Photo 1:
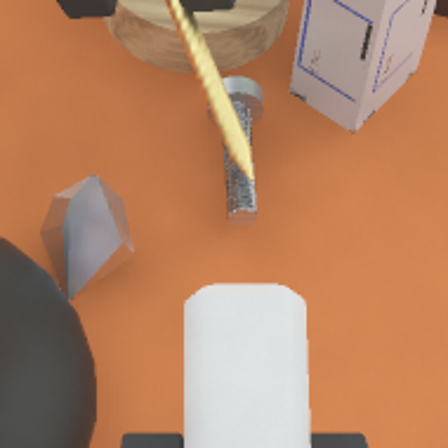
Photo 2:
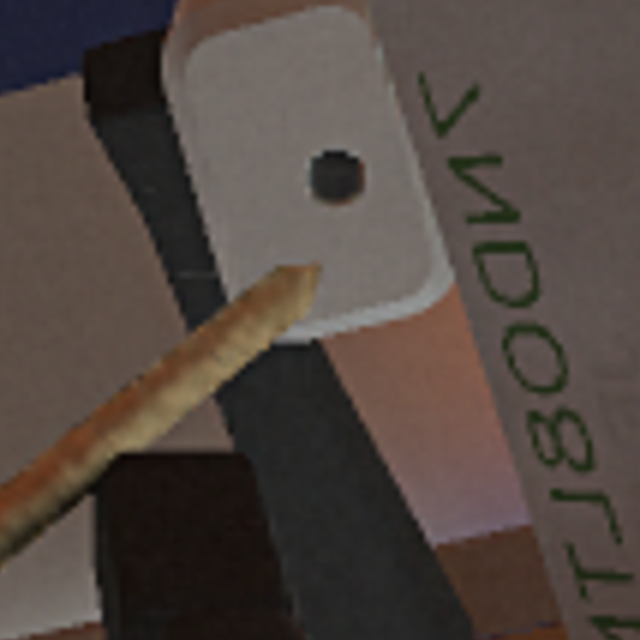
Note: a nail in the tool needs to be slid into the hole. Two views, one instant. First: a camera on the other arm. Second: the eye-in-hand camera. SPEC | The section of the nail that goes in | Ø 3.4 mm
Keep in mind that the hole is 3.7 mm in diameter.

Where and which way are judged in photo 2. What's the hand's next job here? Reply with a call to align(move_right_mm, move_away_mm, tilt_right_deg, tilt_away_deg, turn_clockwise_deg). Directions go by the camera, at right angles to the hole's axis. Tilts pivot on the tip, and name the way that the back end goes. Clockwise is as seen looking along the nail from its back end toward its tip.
align(0.3, 1.2, 19, -2, 0)
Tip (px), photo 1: (252, 180)
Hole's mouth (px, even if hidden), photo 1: (253, 314)
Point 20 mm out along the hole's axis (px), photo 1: (251, 187)
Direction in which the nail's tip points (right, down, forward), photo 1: [0.31, 0.85, -0.43]
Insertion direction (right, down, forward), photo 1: [0.00, 0.93, -0.36]
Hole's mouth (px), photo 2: (334, 177)
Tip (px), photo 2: (318, 267)
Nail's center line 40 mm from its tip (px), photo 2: (35, 498)
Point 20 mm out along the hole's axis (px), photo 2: (321, 276)
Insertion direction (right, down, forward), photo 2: [0.19, -0.37, 0.91]
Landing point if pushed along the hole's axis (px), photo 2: (333, 159)
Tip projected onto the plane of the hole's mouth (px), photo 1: (254, 318)
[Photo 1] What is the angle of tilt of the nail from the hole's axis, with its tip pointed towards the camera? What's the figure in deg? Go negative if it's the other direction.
5
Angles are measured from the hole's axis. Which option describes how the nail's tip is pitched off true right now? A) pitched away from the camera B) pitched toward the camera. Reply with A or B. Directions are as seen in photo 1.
B
